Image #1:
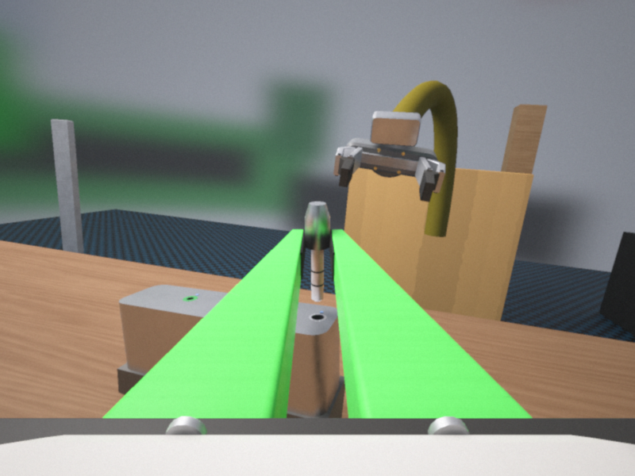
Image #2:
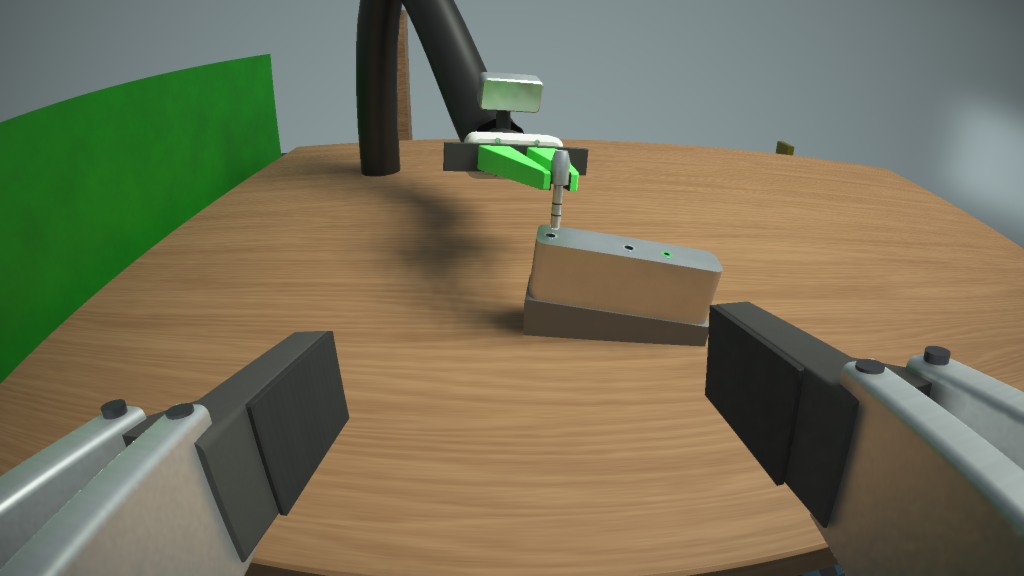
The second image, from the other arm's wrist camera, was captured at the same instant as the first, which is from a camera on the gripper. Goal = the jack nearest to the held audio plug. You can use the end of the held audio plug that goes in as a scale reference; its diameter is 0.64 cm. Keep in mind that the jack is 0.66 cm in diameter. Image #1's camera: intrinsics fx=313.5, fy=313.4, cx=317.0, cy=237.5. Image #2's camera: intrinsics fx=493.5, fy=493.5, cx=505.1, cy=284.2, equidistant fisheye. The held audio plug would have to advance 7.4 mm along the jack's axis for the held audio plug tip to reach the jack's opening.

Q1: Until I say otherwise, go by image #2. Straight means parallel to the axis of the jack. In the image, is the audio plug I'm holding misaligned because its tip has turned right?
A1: Yes

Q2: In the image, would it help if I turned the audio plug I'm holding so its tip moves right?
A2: No

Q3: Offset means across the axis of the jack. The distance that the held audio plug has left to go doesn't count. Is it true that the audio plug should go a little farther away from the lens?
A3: Yes

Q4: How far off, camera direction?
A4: 5.2 mm too close to the camera.

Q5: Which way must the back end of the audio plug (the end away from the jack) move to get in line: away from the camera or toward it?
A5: Toward it

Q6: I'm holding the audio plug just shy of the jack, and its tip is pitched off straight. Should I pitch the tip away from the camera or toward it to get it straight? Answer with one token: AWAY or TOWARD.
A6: AWAY
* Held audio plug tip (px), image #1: [317, 299]
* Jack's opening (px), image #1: [317, 317]
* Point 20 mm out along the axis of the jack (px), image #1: [317, 279]
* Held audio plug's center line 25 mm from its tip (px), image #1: [317, 255]
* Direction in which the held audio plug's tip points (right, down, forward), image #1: [0.00, 0.94, 0.33]
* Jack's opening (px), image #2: [550, 235]
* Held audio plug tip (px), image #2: [554, 228]
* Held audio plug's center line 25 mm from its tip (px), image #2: [558, 191]
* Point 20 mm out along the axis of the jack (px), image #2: [554, 207]
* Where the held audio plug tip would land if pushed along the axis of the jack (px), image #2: [553, 238]
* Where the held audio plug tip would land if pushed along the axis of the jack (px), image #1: [317, 312]
